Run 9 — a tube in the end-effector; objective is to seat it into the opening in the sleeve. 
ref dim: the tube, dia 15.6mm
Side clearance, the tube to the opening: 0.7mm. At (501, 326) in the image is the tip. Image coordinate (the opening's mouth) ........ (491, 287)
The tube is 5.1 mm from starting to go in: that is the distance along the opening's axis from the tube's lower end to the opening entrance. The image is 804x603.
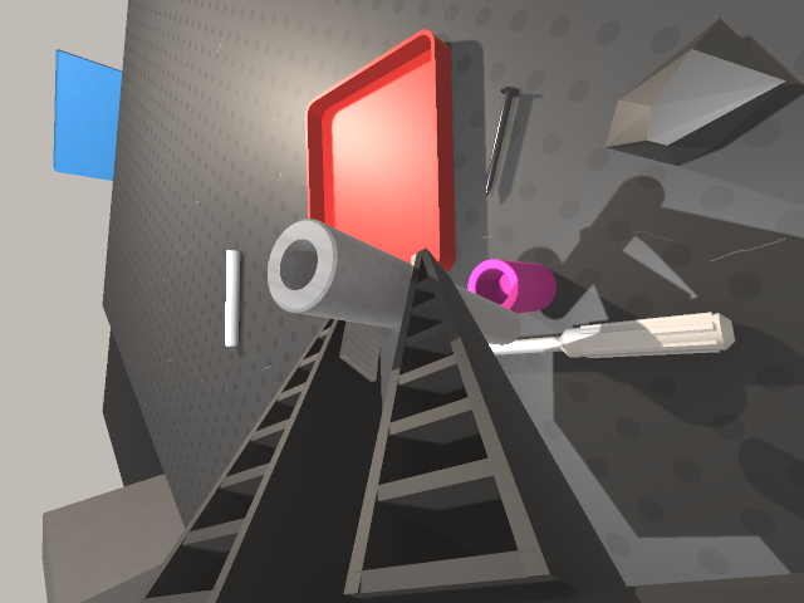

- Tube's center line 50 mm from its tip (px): (455, 312)
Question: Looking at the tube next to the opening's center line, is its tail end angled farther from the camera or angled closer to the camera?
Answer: Closer
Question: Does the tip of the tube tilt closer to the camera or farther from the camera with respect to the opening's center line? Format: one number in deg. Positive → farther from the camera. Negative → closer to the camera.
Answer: 12
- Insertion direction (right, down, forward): [0.67, -0.03, 0.74]
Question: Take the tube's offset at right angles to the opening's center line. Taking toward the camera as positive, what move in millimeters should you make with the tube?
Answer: -5.8 mm
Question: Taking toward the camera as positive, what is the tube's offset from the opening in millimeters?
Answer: 5.8 mm
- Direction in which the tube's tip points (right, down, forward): [0.51, 0.14, 0.85]
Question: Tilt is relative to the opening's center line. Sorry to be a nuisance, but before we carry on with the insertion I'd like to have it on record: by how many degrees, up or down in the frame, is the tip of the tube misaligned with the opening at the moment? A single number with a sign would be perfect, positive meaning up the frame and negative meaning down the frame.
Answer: -9°
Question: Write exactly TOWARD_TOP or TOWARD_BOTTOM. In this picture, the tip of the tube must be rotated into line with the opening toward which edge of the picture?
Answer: TOWARD_TOP
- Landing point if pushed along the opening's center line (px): (507, 325)
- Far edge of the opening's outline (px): (475, 289)
